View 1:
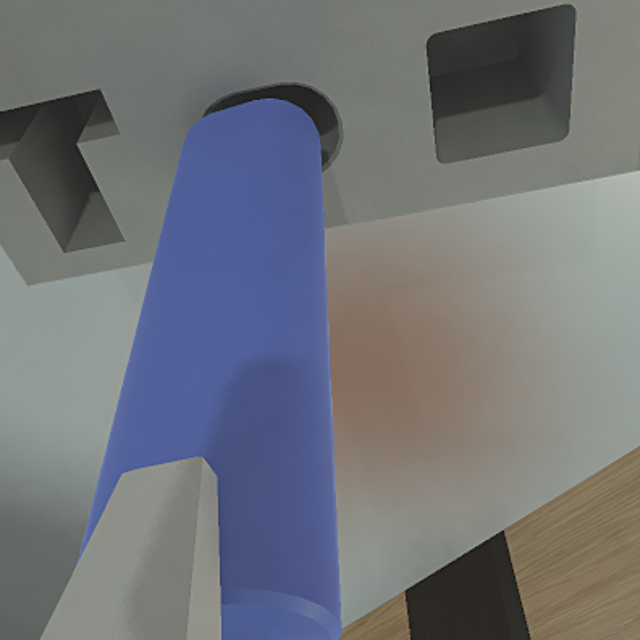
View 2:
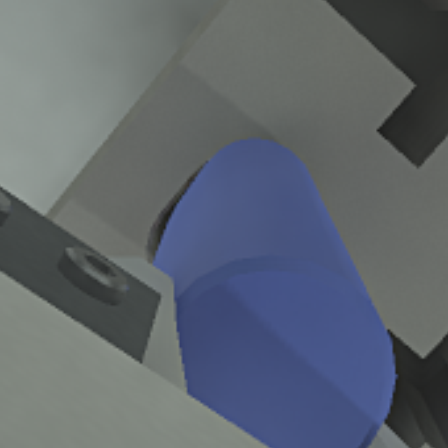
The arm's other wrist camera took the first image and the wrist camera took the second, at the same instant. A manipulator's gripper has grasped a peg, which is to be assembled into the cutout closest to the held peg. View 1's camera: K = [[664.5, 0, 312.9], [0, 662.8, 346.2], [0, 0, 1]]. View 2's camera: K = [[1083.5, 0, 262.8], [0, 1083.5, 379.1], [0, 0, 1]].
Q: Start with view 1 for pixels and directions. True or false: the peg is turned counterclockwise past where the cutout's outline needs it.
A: True
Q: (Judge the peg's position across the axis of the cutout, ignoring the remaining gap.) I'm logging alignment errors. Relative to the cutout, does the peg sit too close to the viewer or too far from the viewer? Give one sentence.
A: It sits too far from the viewer.
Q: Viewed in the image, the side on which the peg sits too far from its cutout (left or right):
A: Left
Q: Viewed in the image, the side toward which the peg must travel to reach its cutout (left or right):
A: Right
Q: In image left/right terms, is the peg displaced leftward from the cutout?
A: Yes
